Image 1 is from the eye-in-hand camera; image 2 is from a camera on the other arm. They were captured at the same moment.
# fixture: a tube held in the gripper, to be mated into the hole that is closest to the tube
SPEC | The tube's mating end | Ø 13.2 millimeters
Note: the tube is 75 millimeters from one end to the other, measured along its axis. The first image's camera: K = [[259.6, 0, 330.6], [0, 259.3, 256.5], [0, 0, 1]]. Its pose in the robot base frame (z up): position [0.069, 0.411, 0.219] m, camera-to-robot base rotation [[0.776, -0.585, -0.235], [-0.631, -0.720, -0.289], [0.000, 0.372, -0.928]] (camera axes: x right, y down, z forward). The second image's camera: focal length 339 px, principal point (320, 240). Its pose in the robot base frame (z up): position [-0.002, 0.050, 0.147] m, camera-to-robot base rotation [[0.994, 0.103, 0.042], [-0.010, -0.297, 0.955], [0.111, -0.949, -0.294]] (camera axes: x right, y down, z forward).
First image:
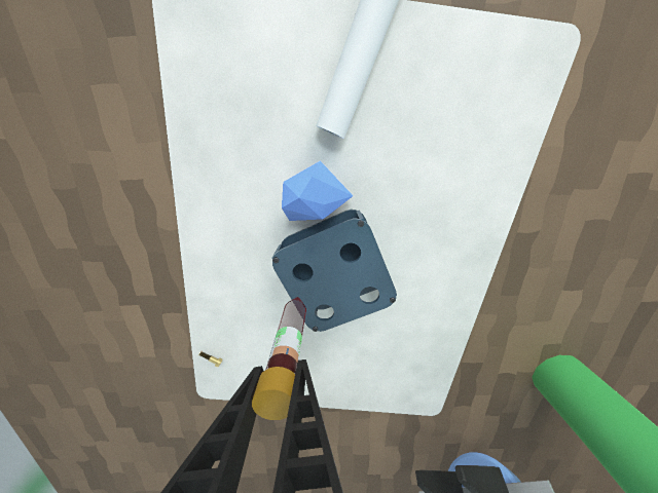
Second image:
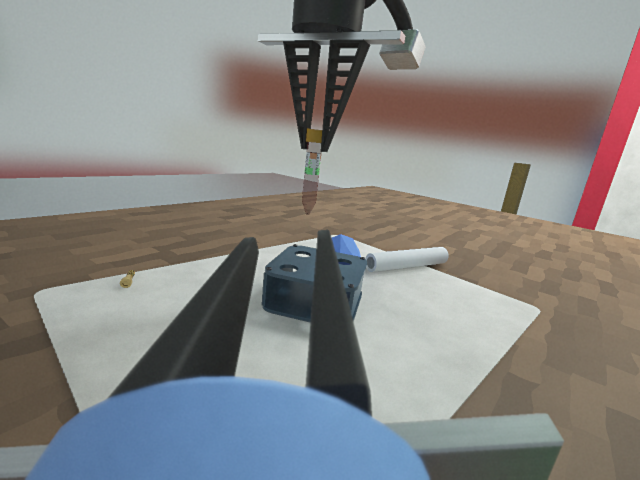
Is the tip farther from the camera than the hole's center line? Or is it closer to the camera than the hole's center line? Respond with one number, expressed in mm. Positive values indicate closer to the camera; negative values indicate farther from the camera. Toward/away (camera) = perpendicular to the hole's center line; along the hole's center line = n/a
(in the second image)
0.4
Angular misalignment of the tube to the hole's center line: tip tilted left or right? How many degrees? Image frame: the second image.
0°
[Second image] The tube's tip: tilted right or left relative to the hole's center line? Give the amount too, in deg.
0°
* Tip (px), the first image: (297, 299)
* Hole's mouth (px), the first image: (302, 272)
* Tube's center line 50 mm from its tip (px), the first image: (284, 356)
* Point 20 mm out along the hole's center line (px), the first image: (299, 284)
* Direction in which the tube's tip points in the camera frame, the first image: [0.00, -0.37, 0.93]
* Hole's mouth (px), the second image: (302, 253)
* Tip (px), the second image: (307, 214)
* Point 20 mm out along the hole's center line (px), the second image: (304, 234)
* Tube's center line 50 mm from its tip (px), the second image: (313, 159)
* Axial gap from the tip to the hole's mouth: 39.5 mm
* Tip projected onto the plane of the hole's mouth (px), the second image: (303, 254)
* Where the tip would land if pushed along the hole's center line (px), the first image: (303, 272)
